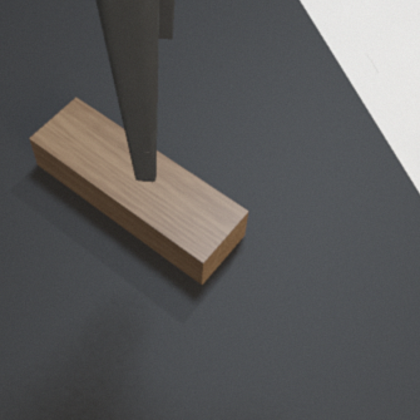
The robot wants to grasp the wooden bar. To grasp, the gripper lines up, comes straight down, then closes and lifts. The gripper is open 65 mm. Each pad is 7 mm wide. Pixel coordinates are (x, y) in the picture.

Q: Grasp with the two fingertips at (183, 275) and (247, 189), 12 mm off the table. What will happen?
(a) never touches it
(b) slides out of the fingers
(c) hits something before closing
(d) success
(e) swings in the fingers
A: d
